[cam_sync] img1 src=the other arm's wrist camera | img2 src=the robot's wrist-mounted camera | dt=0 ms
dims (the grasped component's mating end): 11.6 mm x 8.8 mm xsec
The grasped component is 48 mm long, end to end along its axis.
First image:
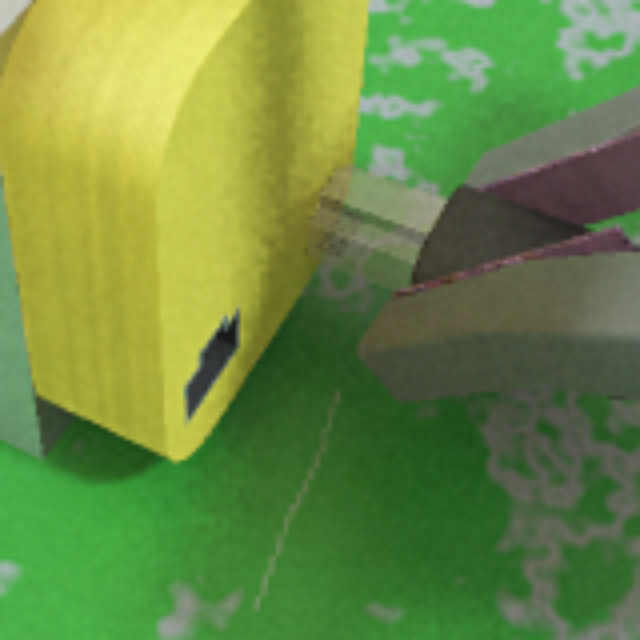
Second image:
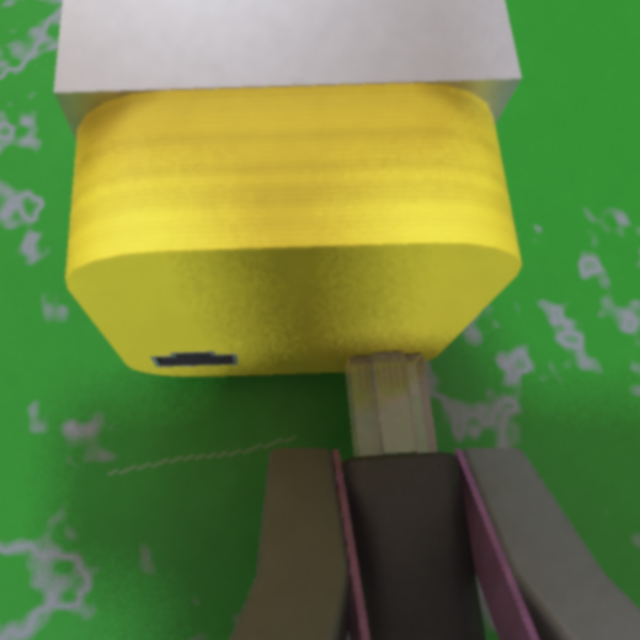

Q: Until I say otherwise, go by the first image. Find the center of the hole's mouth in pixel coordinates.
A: (212, 366)
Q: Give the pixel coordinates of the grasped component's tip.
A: (325, 209)
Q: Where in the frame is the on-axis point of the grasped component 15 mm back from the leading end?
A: (433, 250)
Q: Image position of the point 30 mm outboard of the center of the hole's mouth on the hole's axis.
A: (447, 472)
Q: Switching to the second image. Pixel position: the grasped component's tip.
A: (383, 358)
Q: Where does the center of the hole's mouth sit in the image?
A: (195, 360)
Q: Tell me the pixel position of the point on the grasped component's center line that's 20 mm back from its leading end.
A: (399, 494)
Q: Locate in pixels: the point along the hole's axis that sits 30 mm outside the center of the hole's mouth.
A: (194, 575)
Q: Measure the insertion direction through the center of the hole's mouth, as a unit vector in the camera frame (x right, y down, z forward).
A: [-0.03, -0.90, 0.44]
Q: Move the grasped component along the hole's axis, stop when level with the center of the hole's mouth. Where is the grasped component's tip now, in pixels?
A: (382, 356)
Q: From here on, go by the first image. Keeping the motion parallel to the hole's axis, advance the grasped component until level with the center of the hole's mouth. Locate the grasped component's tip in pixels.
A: (323, 208)
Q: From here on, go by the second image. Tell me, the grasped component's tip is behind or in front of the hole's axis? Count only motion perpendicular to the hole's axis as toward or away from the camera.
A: behind
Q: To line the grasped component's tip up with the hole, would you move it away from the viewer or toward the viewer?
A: toward
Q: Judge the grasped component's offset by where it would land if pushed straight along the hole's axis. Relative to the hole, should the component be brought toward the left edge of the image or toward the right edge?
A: It should be brought toward the left edge.
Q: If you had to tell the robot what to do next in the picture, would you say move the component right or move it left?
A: I'd say move it left.
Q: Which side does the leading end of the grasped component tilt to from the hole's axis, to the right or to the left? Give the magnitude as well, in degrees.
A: left, 1°
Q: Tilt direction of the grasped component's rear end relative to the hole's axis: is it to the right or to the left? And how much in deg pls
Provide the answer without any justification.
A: right, 1°
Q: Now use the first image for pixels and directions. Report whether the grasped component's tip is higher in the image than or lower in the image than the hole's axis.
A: higher
